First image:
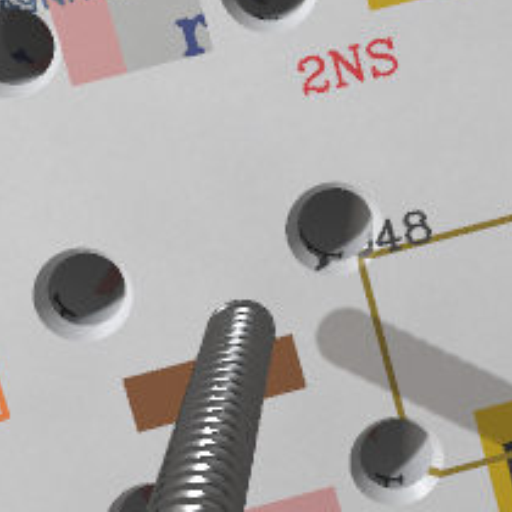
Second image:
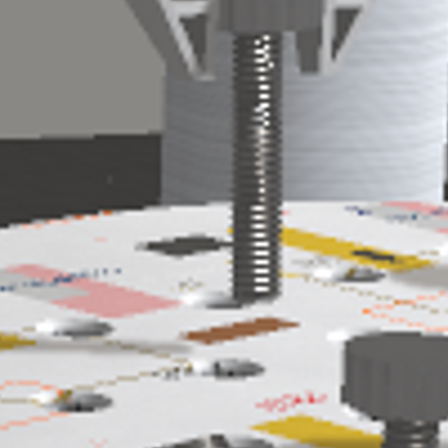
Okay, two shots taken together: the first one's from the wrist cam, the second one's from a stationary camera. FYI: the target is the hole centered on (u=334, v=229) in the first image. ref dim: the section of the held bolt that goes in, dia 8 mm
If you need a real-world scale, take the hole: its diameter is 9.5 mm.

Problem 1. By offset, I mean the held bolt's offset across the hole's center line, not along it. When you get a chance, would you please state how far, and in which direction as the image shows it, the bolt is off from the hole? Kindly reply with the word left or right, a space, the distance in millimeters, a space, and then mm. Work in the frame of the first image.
left 7.7 mm
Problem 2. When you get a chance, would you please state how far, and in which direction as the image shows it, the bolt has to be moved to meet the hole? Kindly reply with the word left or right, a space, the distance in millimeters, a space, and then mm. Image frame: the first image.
right 7.7 mm
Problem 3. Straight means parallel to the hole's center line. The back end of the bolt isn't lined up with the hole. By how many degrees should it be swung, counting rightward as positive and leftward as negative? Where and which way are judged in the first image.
-3°
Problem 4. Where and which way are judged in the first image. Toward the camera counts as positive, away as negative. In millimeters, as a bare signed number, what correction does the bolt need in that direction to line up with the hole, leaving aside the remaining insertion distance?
10.1
